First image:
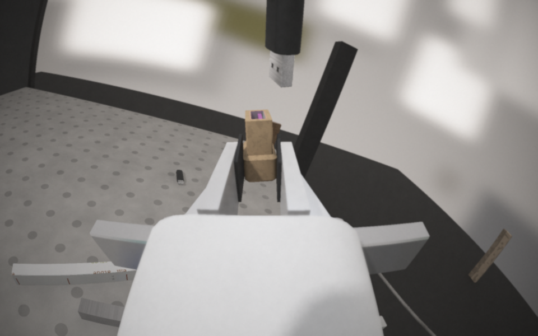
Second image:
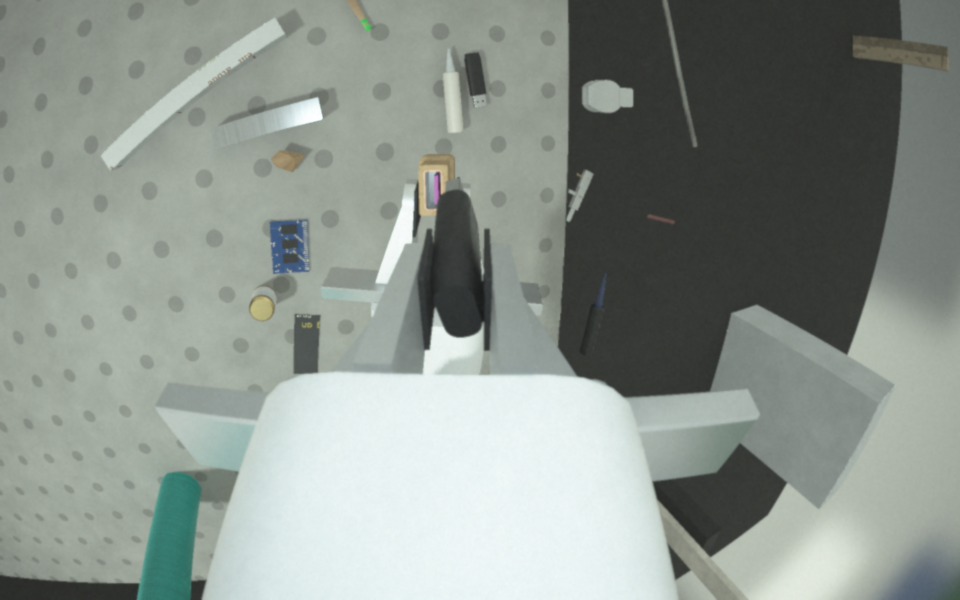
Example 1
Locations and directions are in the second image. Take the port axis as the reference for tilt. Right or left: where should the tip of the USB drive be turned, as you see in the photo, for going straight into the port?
right

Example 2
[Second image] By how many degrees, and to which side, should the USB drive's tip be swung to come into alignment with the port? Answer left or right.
2 degrees, right

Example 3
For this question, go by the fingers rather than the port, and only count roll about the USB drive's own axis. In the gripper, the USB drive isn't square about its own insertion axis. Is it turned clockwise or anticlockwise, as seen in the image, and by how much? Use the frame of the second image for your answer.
anticlockwise, 15°

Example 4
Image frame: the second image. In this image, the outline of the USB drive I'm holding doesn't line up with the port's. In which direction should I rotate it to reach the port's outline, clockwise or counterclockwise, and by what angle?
Clockwise, 15°.

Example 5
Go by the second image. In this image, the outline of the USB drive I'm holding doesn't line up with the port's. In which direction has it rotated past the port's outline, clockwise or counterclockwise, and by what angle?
Counterclockwise, 15°.

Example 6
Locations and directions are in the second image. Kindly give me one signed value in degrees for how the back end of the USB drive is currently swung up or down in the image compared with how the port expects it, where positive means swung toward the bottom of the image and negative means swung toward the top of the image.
+14°

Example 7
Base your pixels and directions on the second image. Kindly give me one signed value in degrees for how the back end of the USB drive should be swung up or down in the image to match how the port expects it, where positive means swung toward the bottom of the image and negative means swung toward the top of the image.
-14°

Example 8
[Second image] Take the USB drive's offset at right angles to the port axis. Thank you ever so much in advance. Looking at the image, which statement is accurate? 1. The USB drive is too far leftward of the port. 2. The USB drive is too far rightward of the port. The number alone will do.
2

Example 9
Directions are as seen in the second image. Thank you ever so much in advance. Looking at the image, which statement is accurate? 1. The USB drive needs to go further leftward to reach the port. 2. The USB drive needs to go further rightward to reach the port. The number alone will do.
1
